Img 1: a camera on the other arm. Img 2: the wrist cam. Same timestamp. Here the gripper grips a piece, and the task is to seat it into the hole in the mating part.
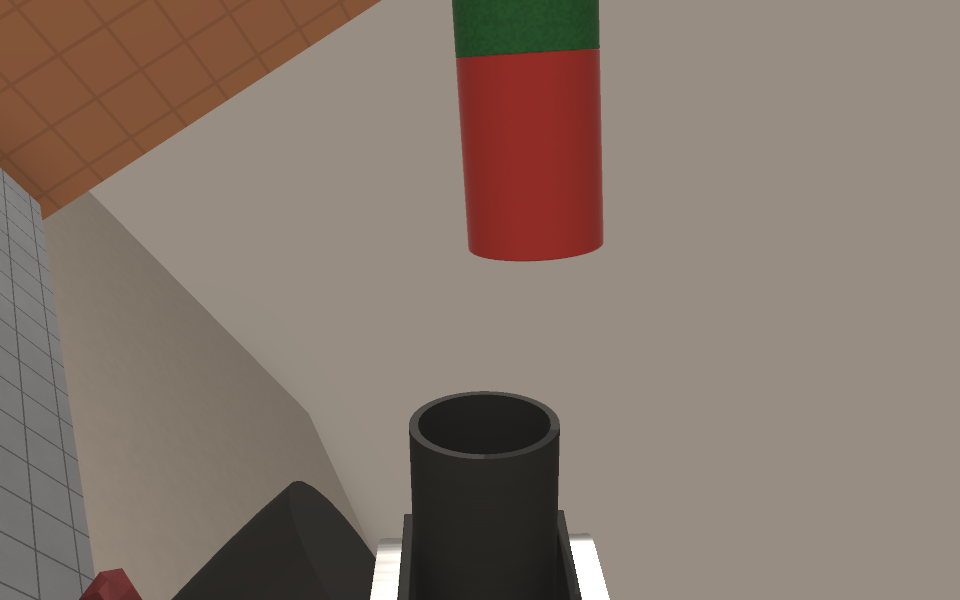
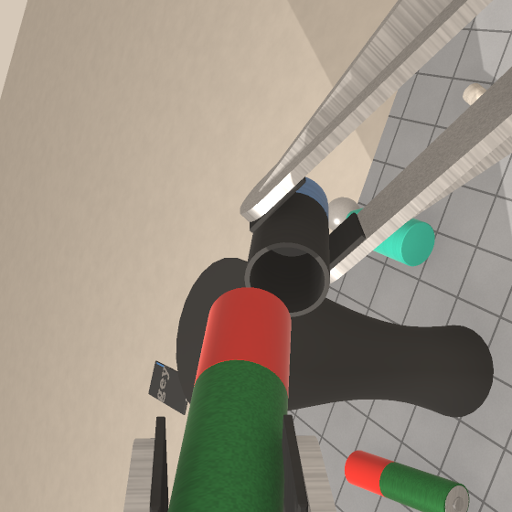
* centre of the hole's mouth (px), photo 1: (484, 422)
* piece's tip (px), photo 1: (535, 247)
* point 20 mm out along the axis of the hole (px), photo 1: (483, 287)
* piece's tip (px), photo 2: (249, 321)
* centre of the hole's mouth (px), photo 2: (286, 280)
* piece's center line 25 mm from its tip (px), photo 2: (240, 396)
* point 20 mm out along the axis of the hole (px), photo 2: (283, 322)
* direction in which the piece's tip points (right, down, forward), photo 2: [0.12, -0.49, 0.87]
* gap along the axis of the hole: 24.6 mm
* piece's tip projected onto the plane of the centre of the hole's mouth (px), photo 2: (258, 269)
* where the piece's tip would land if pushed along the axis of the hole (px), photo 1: (533, 412)

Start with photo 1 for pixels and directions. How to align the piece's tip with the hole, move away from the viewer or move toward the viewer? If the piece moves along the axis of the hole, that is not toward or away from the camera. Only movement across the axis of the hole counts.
toward

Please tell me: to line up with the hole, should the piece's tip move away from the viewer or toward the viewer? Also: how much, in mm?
3.4 mm toward

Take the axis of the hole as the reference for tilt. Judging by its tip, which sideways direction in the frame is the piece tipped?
Right

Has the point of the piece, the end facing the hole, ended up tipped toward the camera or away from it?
Toward the camera

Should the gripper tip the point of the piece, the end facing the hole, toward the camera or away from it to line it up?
Away from it

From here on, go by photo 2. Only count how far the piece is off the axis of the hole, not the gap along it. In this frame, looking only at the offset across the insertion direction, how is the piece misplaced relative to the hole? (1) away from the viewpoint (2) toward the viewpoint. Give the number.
2

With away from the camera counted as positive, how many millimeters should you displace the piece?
2.2 mm
